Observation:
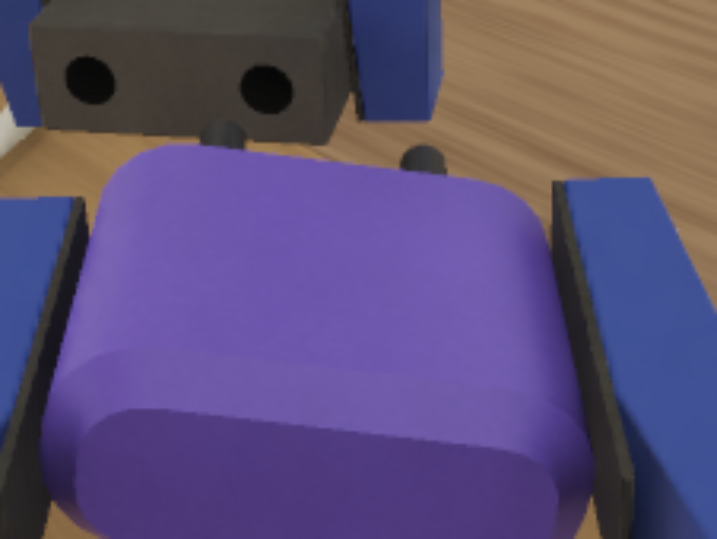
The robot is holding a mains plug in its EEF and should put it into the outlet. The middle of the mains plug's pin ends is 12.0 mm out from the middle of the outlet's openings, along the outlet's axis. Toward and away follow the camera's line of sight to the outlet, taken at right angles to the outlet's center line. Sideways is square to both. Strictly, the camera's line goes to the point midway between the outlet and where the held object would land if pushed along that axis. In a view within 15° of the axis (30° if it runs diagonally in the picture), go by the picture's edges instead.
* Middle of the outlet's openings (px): [177, 85]
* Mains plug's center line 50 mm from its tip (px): [316, 497]
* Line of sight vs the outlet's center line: 31°
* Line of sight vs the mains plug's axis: 28°
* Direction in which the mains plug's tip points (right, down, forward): [0.02, -0.49, 0.87]
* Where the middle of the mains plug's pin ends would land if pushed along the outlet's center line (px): [347, 95]

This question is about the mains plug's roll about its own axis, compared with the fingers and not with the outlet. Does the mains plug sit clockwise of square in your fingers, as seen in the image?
Yes

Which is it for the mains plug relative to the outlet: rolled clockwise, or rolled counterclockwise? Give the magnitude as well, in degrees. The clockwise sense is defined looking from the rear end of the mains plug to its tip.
Clockwise, 10°

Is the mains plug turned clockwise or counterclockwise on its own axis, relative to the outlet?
Clockwise

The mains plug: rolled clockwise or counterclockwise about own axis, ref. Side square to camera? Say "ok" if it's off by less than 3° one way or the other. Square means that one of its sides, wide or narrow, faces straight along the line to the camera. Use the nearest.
Clockwise

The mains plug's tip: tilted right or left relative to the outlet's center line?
Left

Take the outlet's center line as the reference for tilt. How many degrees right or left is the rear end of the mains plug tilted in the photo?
10° right.

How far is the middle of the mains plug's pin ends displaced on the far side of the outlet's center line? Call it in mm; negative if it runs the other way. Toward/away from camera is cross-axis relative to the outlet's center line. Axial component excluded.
-8.7

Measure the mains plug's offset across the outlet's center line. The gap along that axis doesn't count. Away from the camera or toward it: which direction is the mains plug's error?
Toward the camera.
